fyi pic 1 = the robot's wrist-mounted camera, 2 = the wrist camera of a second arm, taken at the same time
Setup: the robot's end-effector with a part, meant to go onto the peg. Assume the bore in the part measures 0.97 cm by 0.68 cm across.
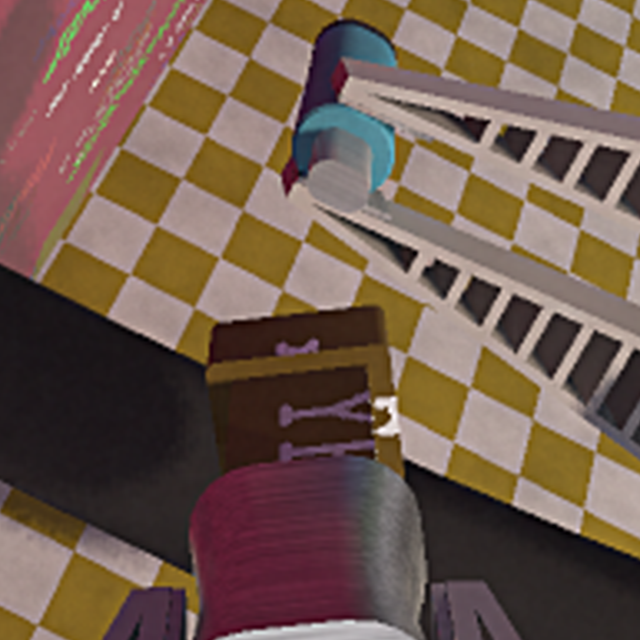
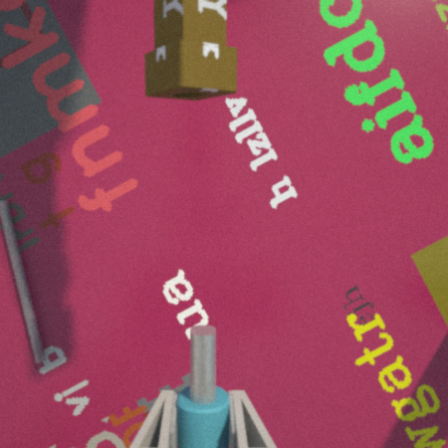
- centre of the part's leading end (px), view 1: (305, 379)
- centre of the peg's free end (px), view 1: (338, 186)
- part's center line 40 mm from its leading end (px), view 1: (309, 609)
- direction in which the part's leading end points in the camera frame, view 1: [-0.01, -0.25, 0.97]
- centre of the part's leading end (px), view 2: (189, 94)
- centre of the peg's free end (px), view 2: (203, 330)
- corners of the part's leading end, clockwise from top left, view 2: (143, 96), (181, 87), (238, 92), (196, 100)
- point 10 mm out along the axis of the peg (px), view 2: (203, 290)
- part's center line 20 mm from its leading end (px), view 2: (189, 4)
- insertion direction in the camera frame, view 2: [0.00, 1.00, 0.10]
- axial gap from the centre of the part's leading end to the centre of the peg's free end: 57.1 mm
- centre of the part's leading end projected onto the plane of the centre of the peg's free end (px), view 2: (190, 330)
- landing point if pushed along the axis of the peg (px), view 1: (329, 206)

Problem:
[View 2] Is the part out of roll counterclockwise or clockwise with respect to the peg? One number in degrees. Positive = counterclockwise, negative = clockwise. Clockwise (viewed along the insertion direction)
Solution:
33

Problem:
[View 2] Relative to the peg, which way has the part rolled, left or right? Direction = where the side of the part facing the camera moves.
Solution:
right

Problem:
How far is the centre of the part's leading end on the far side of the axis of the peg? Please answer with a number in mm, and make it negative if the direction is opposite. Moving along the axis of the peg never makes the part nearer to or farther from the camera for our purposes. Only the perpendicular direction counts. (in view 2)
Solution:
-0.1

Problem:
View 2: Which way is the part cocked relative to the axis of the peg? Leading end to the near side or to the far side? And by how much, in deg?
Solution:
far side, 4°

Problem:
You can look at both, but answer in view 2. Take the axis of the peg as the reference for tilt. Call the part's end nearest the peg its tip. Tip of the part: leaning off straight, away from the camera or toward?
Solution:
Away

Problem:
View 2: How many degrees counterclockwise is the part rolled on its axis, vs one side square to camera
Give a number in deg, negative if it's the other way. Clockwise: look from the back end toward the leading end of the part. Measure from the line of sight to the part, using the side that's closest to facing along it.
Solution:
32

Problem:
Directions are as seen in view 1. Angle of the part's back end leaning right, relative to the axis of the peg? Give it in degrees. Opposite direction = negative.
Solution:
4

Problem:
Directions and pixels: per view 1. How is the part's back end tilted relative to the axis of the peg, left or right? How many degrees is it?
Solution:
right, 4°

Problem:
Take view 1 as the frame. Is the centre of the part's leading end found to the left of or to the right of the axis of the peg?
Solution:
left

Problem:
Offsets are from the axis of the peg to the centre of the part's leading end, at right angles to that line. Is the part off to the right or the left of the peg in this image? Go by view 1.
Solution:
The left
